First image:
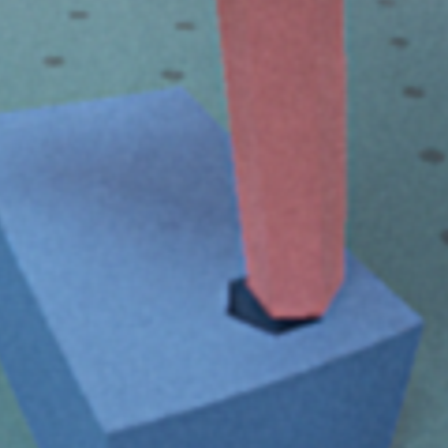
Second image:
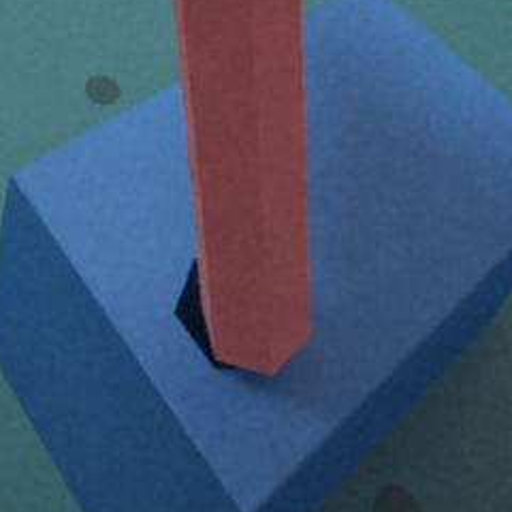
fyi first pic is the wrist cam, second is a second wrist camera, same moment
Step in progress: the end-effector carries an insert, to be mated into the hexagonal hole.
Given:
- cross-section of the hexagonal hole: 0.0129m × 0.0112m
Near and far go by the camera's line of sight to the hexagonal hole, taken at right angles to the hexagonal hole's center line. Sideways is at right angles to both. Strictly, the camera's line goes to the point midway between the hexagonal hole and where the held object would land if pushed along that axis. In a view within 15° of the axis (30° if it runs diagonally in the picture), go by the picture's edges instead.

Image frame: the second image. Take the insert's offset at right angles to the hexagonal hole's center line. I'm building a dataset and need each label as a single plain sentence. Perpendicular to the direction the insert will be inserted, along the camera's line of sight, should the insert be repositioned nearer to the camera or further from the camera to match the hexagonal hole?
It should be repositioned further from the camera.
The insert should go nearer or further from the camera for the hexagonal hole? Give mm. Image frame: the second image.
Further, 1 mm.
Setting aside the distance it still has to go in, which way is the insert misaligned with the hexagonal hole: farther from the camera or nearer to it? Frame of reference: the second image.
Nearer
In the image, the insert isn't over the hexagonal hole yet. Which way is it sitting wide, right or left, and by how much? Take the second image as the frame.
Right, 2 mm
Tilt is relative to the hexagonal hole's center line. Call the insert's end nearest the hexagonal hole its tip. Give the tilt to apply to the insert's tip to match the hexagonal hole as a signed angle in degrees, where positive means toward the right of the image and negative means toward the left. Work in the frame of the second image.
-17°
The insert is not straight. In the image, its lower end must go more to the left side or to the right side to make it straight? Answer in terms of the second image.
left
